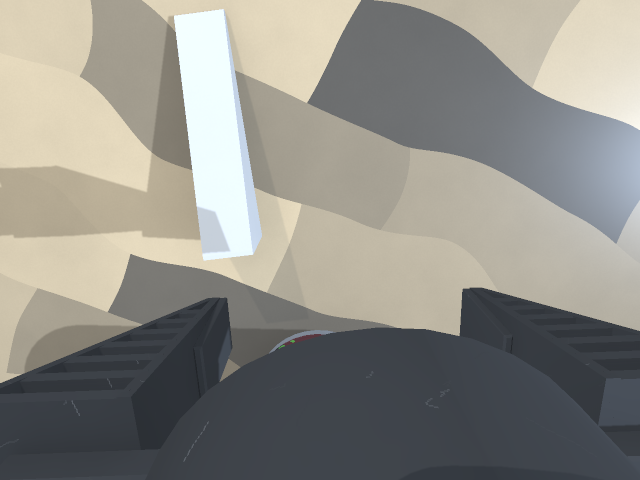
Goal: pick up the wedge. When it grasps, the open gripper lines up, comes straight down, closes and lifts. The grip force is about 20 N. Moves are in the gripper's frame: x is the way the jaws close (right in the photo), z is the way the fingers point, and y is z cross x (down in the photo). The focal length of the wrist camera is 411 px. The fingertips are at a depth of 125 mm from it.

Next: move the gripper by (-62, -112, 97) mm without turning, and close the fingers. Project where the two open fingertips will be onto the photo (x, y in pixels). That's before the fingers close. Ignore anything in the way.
(112, 6) and (265, 0)

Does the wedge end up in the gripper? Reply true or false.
false
